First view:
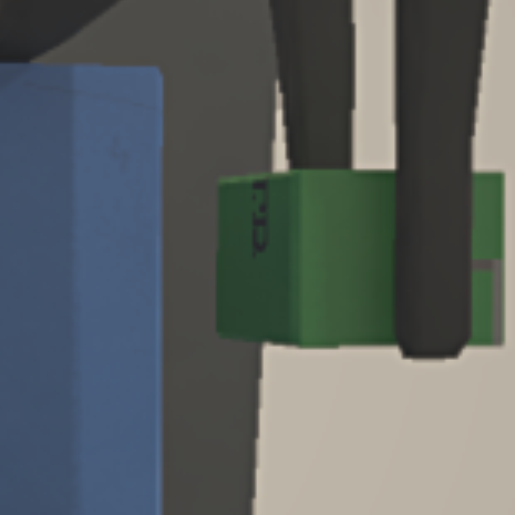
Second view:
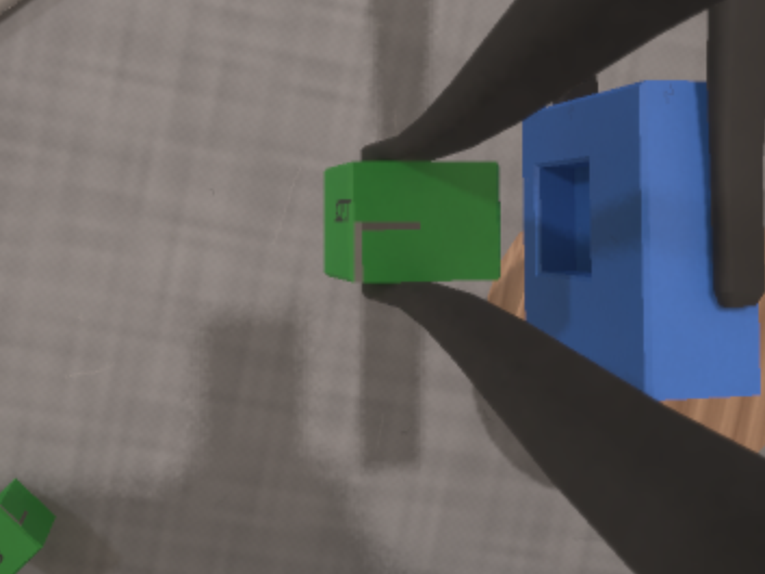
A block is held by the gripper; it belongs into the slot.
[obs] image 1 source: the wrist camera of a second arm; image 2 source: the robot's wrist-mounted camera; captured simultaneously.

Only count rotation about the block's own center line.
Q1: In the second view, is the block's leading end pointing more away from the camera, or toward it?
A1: away
